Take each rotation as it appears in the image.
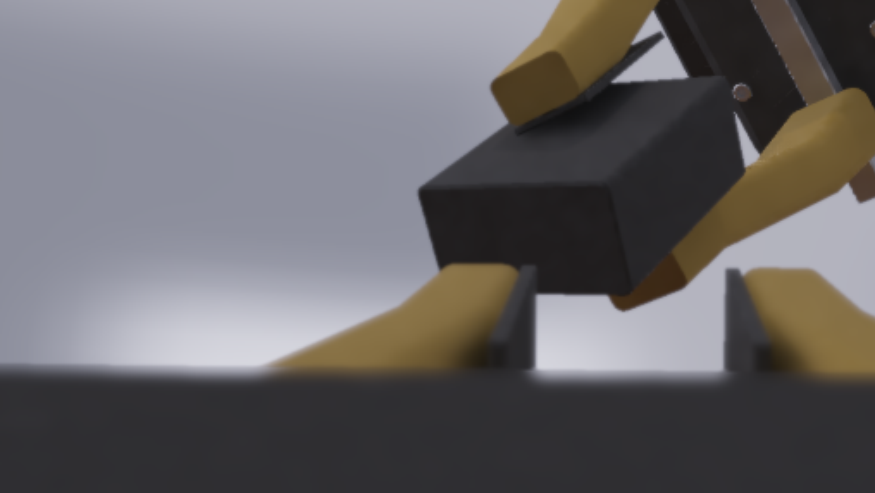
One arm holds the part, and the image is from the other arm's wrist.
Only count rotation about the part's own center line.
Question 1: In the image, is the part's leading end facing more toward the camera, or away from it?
toward

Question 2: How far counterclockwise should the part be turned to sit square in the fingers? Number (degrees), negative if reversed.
19

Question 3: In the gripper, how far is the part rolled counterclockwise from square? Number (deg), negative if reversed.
-19
